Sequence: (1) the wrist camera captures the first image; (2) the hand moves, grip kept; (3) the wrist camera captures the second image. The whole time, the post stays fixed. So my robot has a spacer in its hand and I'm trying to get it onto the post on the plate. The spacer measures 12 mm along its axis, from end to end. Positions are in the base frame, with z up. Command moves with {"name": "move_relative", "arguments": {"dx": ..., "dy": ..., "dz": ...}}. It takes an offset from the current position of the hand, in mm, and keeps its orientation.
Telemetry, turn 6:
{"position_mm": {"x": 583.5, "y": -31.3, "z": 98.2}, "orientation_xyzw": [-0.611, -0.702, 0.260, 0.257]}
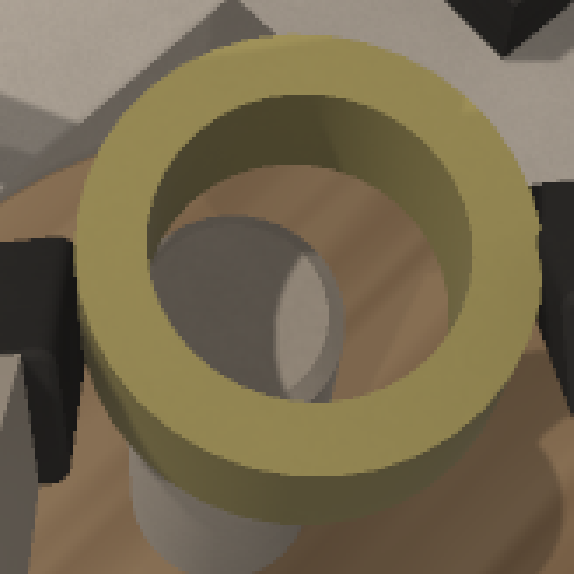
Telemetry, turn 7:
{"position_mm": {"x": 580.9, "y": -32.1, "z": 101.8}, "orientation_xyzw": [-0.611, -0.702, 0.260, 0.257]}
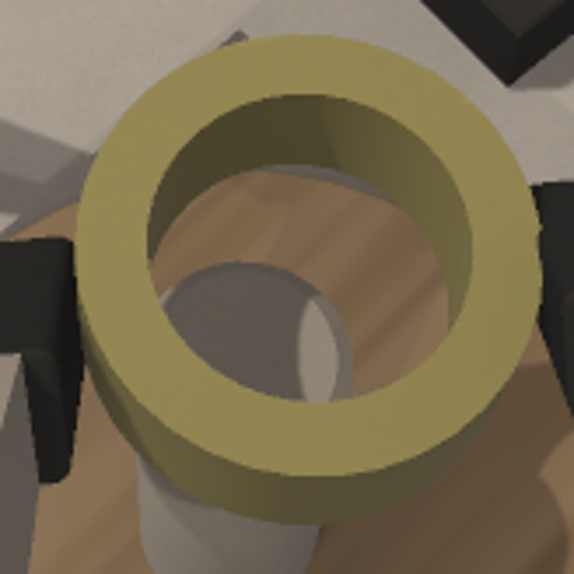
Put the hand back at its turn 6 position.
{"name": "move_relative", "arguments": {"dx": 2.6, "dy": 0.8, "dz": -3.6}}
